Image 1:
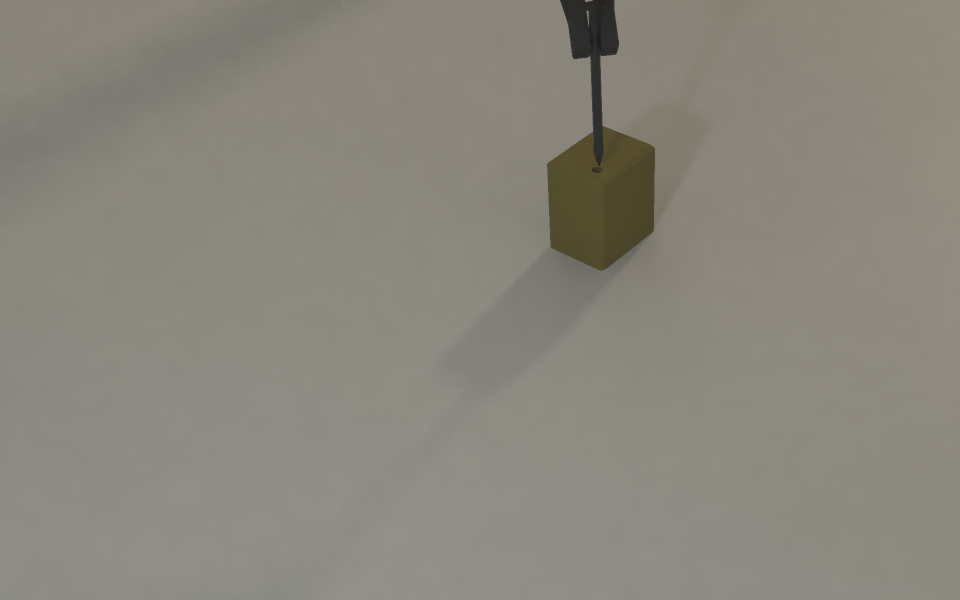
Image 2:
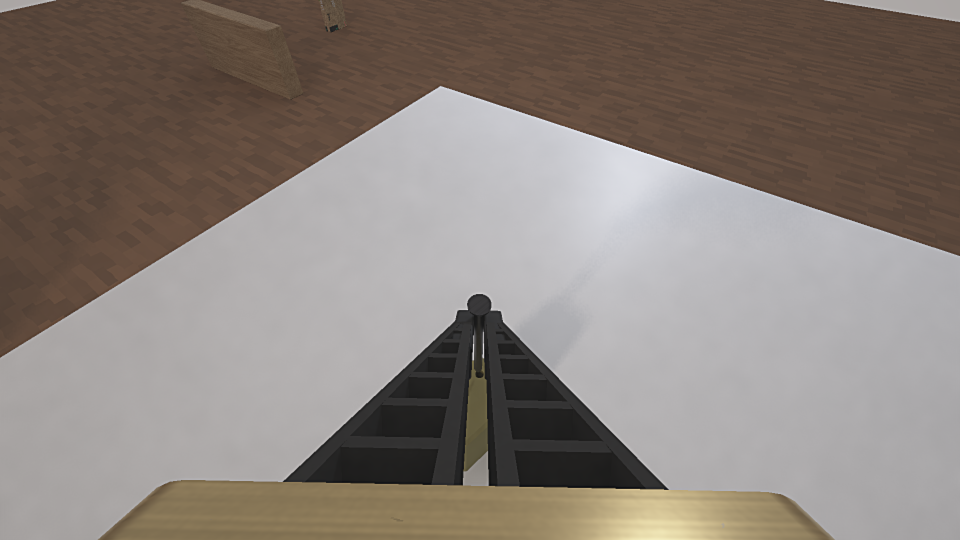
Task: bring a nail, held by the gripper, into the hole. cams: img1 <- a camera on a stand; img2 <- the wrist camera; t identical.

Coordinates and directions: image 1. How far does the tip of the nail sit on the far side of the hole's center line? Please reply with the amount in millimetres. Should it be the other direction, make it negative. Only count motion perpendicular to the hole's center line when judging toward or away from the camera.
0

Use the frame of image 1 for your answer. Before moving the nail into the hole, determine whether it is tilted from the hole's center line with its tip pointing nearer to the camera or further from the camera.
Nearer

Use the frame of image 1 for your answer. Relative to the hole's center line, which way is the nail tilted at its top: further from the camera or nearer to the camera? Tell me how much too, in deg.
Further, 5.8 degrees

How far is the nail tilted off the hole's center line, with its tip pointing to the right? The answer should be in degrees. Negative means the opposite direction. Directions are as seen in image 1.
1.0

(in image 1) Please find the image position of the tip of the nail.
(599, 165)

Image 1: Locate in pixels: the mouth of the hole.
(597, 169)

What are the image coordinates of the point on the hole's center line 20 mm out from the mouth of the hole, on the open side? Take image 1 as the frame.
(596, 131)

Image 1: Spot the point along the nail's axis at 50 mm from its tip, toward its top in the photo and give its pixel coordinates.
(595, 60)

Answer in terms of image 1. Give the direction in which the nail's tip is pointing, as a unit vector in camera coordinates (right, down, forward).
[0.08, 0.84, 0.54]

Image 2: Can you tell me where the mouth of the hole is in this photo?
(479, 374)

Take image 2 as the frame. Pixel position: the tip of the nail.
(478, 372)

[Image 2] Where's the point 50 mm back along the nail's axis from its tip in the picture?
(478, 332)

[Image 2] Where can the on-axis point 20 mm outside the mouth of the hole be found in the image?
(479, 356)

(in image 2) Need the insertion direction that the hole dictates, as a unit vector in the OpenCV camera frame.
[-0.01, 0.65, 0.76]

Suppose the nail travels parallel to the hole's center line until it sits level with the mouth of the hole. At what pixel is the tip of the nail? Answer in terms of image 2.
(477, 373)

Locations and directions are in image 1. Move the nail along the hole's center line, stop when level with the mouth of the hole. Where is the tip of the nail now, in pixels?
(599, 169)

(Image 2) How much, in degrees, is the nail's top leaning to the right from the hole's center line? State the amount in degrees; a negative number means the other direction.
0.2
